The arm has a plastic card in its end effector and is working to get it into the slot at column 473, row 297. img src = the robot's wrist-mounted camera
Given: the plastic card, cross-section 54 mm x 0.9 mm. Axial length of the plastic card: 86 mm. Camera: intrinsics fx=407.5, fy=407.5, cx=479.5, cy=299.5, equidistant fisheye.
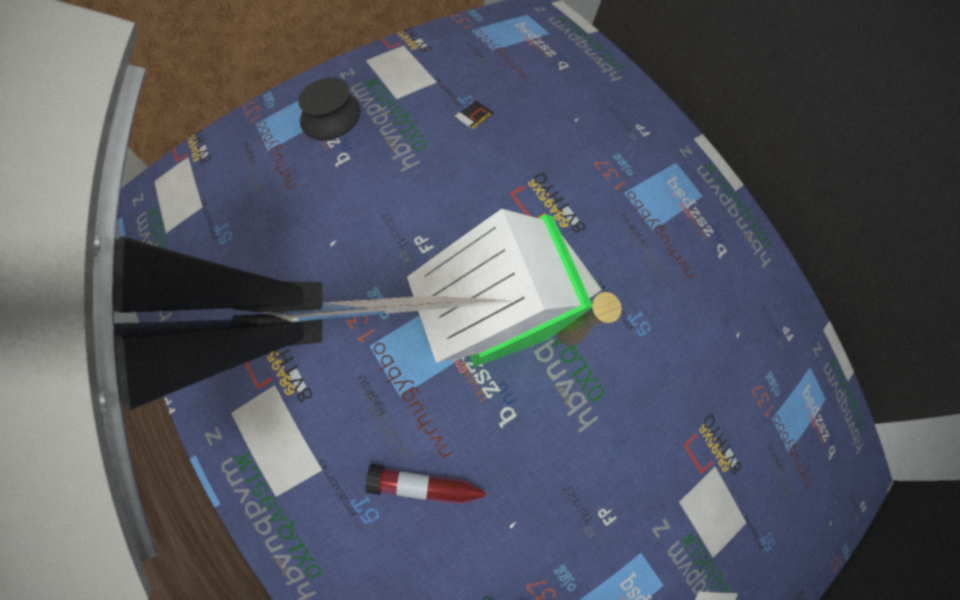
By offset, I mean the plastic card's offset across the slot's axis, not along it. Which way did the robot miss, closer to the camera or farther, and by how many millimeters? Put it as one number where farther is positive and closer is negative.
-15.3 mm

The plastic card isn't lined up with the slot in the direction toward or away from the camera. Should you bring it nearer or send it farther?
Farther

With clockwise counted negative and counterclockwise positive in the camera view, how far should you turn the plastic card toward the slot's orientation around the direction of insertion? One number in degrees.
+26°

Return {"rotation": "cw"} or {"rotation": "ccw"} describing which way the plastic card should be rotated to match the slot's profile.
{"rotation": "ccw"}

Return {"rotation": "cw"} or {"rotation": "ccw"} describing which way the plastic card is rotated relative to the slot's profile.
{"rotation": "cw"}

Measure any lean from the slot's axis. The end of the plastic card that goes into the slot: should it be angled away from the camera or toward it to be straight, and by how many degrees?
Away from the camera, 10°
